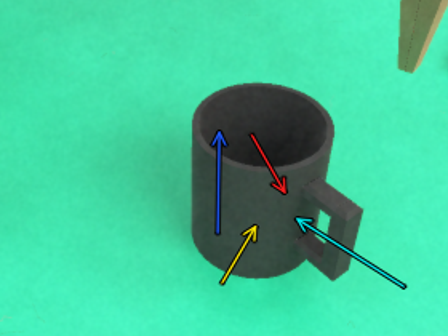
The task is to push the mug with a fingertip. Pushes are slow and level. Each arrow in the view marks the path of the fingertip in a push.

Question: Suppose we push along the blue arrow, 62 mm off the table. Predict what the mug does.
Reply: It slides, and turns clockwise by about 50° (seen from above).

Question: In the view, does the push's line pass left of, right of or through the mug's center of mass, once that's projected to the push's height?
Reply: Left of it

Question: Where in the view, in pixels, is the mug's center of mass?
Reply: (264, 193)

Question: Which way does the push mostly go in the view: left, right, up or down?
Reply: up

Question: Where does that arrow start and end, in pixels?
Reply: From (217, 233) to (219, 132)
